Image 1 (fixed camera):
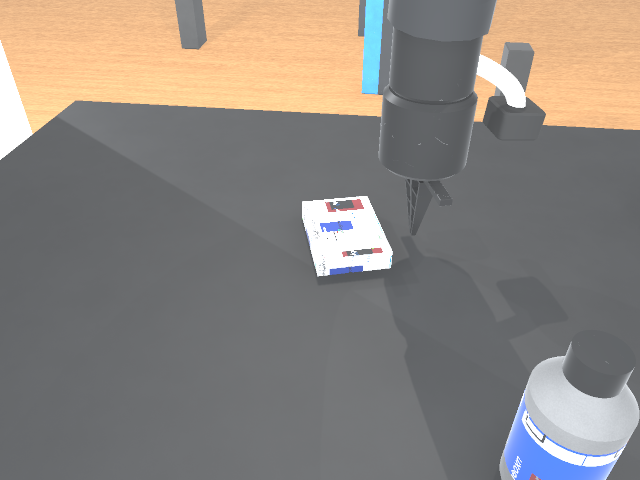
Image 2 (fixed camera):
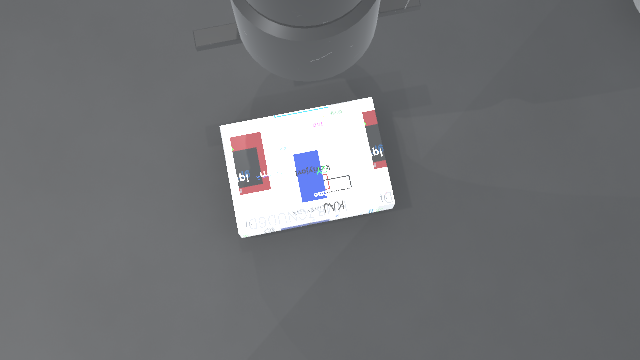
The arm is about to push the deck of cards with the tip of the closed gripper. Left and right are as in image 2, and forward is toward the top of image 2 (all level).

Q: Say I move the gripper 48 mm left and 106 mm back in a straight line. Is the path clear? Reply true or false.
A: false
